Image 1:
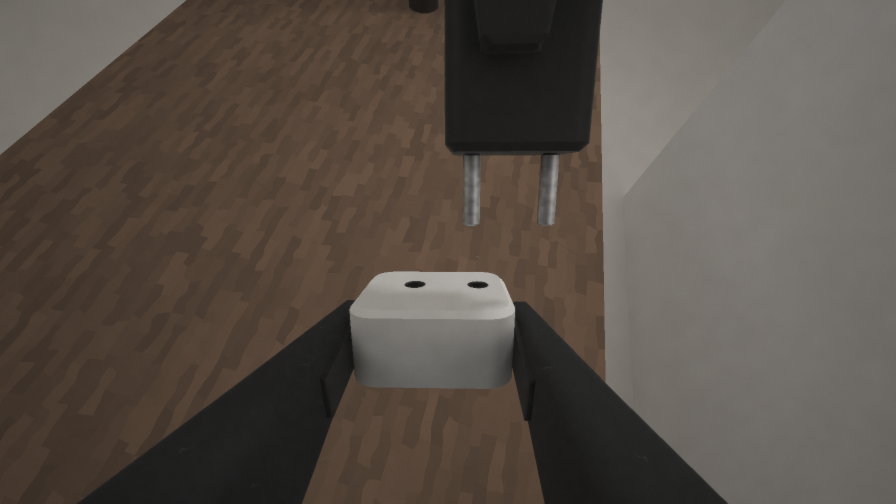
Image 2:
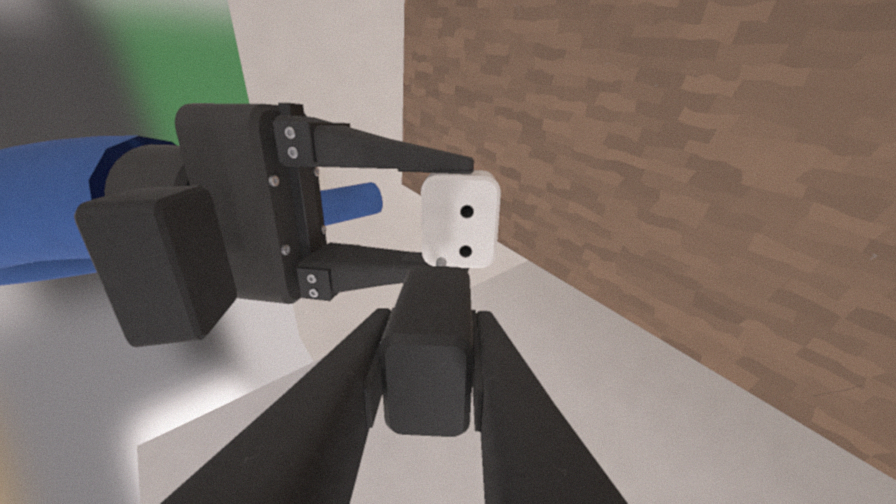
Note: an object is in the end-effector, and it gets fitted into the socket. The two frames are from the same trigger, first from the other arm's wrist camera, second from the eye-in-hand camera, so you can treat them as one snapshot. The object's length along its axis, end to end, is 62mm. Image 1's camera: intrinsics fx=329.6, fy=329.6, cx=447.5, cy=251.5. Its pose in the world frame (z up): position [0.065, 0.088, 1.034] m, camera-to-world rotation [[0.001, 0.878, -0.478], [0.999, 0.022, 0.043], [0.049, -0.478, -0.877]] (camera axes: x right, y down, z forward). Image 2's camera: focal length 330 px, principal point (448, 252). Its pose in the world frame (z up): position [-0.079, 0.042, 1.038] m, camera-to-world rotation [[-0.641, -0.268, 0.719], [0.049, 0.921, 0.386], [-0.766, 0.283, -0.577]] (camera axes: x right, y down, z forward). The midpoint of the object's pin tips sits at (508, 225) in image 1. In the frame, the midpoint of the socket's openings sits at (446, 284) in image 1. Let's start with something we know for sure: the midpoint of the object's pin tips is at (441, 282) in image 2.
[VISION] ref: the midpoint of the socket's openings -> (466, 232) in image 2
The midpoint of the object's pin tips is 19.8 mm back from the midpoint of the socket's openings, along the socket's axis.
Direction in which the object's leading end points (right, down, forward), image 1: [0.00, 0.97, 0.24]
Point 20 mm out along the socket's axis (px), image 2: (466, 247)
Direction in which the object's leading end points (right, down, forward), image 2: [0.04, -0.36, 0.93]
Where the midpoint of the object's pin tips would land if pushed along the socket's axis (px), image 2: (443, 264)
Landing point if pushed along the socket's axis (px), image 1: (505, 297)
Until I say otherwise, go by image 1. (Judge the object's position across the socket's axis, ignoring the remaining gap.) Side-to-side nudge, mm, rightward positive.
-16.8 mm
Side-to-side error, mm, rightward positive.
16.8 mm
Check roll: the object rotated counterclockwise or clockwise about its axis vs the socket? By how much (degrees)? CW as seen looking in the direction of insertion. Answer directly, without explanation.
0°
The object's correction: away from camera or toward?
Away from the camera.
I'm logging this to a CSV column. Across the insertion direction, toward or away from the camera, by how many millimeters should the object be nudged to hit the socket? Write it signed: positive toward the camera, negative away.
-9.1
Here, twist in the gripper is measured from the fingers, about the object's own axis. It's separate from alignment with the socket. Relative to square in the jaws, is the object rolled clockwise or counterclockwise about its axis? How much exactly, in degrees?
0°
